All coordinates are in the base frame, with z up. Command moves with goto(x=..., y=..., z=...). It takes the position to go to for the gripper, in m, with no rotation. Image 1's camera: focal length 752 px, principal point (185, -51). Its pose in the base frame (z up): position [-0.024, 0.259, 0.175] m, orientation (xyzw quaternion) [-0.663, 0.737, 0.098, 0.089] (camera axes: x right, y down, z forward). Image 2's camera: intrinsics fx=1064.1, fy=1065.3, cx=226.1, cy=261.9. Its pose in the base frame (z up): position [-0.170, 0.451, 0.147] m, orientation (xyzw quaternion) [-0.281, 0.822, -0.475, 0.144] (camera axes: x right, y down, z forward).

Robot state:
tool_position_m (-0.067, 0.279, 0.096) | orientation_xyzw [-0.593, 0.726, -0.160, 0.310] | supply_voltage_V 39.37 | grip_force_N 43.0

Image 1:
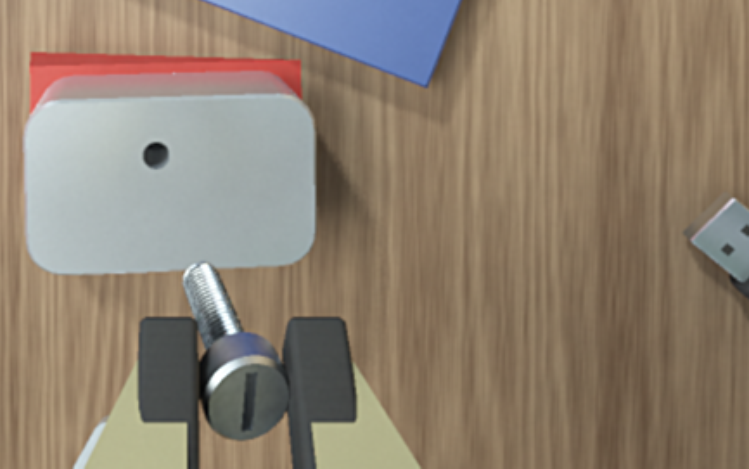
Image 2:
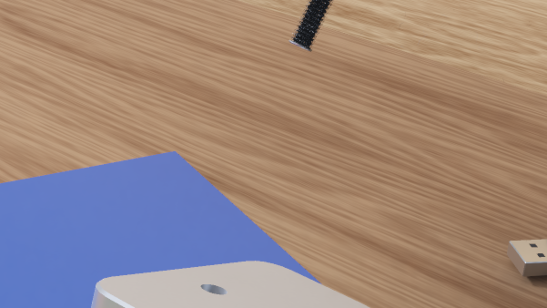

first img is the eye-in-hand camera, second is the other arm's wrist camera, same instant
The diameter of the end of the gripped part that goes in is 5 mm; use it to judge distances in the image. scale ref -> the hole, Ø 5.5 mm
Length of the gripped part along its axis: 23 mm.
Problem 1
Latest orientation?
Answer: [-0.593, 0.726, -0.160, 0.310]

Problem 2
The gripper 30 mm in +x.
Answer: goto(x=-0.037, y=0.279, z=0.096)

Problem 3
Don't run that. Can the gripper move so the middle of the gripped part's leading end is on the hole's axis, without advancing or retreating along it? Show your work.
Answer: Now at (-0.067, 0.279, 0.096)
Move by (0.002, 0.005, 0.002)
x: -0.067 + 0.002 = -0.065
y: 0.279 + 0.005 = 0.284
z: 0.096 + 0.002 = 0.098
So: goto(x=-0.065, y=0.284, z=0.098)
